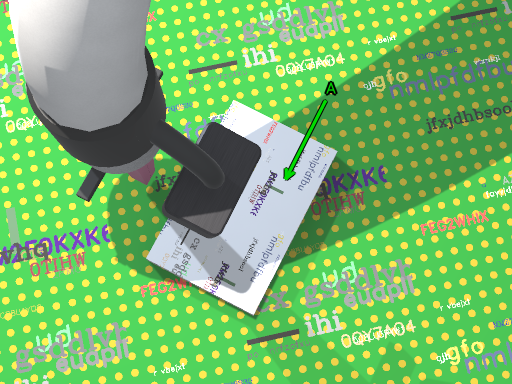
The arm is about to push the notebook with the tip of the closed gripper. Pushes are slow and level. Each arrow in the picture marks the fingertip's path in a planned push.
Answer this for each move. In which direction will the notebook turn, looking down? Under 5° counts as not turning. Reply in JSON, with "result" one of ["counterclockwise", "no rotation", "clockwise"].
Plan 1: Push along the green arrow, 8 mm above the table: {"result": "clockwise"}
